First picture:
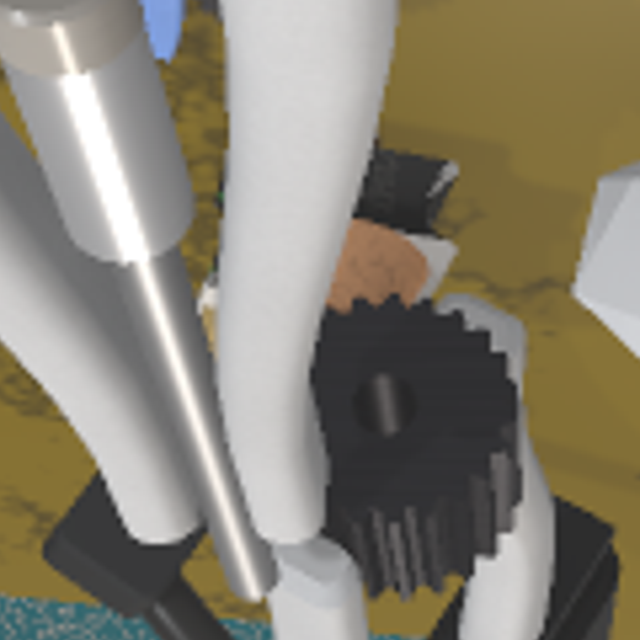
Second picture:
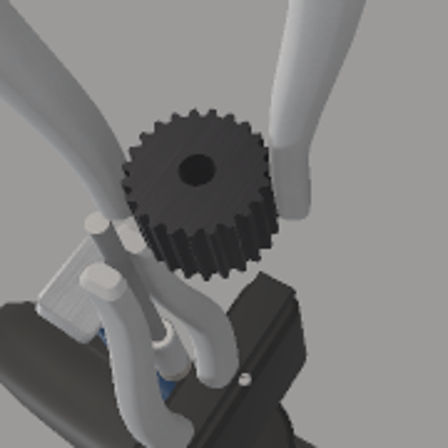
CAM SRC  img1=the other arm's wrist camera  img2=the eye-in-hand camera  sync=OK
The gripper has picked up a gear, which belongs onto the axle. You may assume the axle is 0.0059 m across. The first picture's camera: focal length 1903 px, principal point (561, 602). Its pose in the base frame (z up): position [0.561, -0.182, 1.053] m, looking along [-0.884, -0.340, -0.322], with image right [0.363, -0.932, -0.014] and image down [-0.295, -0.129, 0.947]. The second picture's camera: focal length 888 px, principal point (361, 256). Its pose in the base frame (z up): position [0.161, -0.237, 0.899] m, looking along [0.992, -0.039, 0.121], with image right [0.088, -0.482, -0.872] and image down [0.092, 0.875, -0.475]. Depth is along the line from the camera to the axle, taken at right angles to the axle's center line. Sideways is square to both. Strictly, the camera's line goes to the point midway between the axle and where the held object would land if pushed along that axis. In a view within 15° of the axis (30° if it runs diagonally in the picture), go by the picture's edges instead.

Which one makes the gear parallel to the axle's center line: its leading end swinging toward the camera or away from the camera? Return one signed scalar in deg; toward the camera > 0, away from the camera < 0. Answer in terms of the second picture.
0
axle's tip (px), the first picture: (253, 576)
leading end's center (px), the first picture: (384, 404)
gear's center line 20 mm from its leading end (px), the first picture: (397, 485)
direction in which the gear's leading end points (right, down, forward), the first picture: [0.00, -0.42, -0.91]
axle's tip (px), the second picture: (97, 222)
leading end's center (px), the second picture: (212, 218)
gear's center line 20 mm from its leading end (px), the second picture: (197, 172)
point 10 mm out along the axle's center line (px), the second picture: (85, 200)
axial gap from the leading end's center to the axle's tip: 0.2 mm
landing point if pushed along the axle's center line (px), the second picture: (212, 219)
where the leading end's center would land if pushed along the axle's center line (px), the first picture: (384, 404)
